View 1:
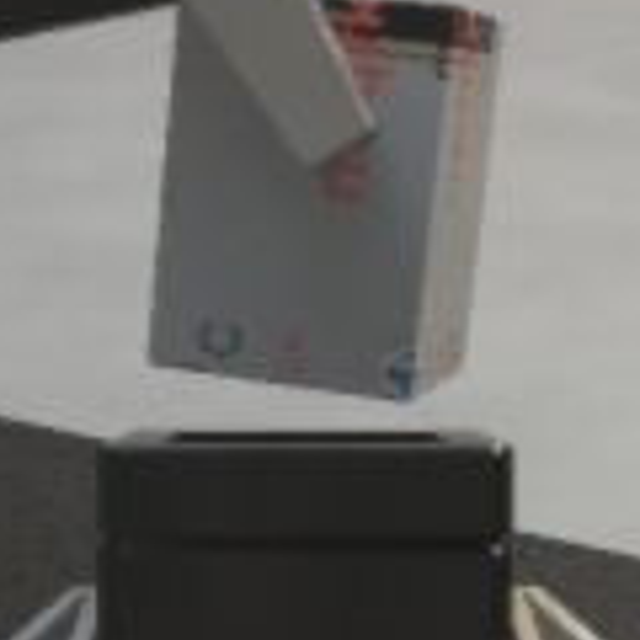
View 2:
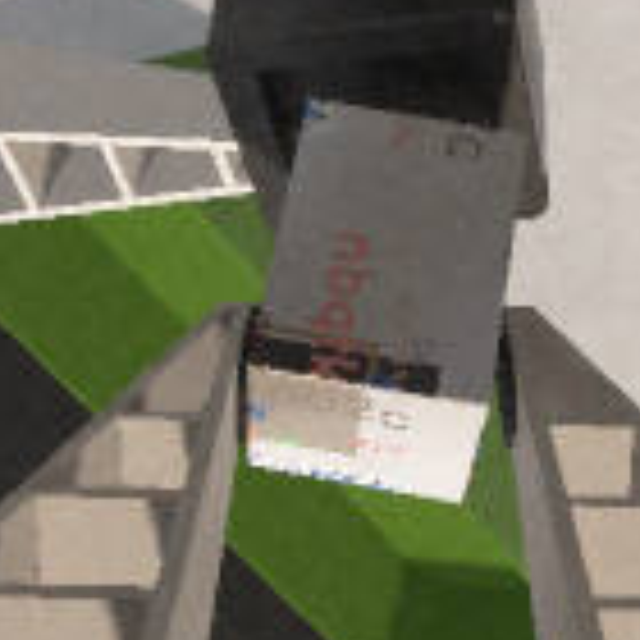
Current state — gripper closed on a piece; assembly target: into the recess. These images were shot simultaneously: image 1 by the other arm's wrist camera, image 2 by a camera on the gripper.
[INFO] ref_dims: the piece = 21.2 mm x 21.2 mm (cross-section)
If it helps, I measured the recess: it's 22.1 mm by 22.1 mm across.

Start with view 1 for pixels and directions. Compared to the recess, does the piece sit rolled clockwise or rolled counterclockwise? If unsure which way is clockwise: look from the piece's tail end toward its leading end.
Clockwise
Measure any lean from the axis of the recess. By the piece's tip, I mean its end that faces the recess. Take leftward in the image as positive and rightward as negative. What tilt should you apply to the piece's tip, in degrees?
-6°
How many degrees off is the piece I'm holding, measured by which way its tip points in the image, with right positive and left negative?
-6°
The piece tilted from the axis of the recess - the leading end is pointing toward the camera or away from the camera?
Away
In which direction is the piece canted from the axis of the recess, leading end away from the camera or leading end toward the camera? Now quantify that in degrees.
8° away
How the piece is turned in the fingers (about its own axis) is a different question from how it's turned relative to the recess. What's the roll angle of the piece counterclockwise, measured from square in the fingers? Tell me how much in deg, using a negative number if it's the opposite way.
-3
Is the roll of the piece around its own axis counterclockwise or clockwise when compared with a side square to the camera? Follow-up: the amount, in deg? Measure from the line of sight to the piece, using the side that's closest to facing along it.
15° clockwise
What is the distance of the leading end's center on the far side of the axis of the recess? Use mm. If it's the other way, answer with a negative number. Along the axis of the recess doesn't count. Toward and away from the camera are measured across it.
2.9
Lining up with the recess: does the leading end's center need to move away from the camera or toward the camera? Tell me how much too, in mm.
2.9 mm toward
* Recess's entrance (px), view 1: (305, 437)
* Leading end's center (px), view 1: (312, 368)
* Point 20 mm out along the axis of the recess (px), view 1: (305, 187)
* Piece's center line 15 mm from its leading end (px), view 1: (331, 184)
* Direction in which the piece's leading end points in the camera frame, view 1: [-0.10, 0.97, 0.21]
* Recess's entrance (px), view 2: (383, 136)
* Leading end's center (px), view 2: (409, 177)
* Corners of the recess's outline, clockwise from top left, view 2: (253, 71), (474, 46), (504, 196), (302, 215)
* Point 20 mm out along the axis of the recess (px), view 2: (374, 288)
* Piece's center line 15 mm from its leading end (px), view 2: (386, 303)
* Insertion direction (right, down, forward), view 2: [0.07, -0.76, 0.64]
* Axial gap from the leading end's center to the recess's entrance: 5.5 mm
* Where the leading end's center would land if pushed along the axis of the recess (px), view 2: (411, 137)
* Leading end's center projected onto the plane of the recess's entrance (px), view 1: (312, 435)
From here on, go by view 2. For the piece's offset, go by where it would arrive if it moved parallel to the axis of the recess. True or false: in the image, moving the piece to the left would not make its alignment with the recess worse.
True
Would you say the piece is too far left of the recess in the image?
No
